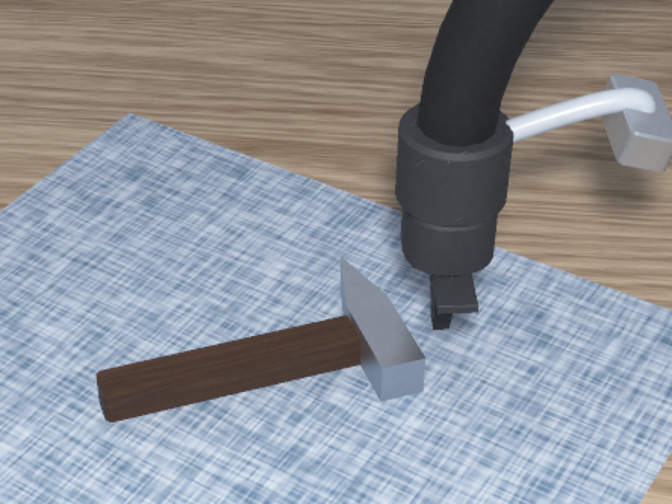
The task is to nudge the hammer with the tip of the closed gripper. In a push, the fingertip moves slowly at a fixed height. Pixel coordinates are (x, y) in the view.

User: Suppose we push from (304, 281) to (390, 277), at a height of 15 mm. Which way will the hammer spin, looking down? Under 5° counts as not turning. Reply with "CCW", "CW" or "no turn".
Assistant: CW
